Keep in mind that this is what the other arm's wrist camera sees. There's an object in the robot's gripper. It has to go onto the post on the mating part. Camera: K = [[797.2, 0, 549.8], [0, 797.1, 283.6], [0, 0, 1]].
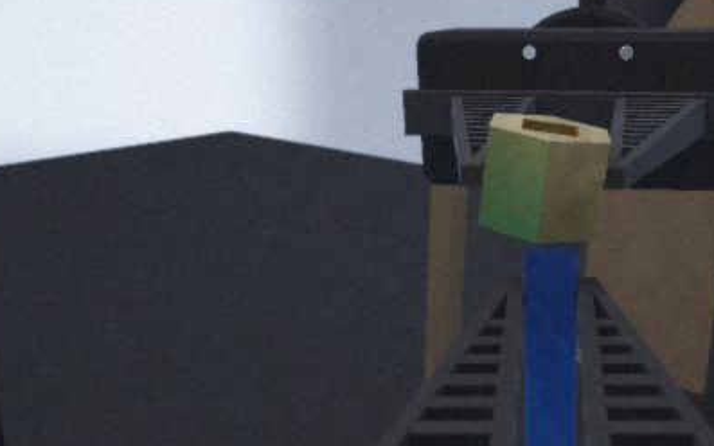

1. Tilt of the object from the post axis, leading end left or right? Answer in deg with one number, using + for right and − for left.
-8

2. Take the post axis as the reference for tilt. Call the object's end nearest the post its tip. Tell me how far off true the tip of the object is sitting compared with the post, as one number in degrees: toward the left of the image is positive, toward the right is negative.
8°

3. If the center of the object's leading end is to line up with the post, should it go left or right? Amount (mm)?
right, 3 mm

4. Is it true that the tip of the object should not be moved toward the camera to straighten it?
No

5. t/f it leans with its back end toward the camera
true

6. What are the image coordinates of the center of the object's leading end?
(536, 223)

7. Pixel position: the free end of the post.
(550, 244)

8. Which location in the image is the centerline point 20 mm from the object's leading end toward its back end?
(548, 141)

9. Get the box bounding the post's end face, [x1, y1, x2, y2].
[523, 237, 577, 252]

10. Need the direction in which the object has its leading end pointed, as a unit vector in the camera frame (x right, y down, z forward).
[-0.14, 0.92, 0.36]

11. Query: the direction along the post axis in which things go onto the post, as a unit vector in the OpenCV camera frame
[0.00, 0.94, 0.33]

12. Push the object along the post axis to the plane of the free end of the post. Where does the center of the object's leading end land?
(536, 243)
